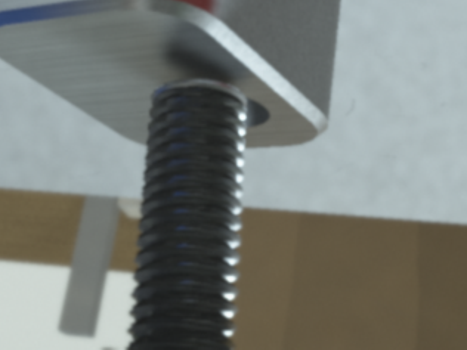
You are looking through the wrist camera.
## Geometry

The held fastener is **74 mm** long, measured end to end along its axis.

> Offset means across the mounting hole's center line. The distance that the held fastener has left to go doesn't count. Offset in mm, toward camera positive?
11 mm
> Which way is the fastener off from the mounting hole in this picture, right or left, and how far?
Left, 4 mm
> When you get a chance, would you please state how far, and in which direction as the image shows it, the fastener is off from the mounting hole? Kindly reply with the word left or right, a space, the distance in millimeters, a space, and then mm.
left 4 mm
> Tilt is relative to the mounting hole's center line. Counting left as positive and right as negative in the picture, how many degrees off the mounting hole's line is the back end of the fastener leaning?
-5°
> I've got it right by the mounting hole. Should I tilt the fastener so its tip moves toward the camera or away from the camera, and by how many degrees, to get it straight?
Tip toward the camera, 2°
